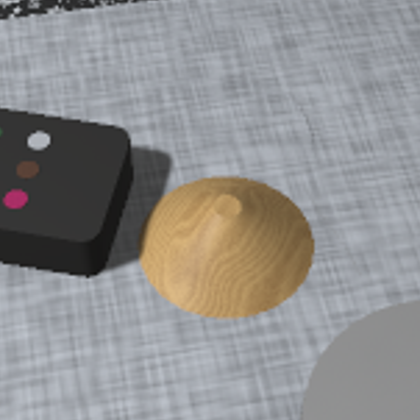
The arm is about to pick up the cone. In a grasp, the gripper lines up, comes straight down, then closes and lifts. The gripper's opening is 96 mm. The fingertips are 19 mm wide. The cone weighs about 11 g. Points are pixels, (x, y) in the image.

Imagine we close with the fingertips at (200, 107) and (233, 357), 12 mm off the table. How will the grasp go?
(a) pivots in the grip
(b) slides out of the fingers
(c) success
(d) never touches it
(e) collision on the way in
b
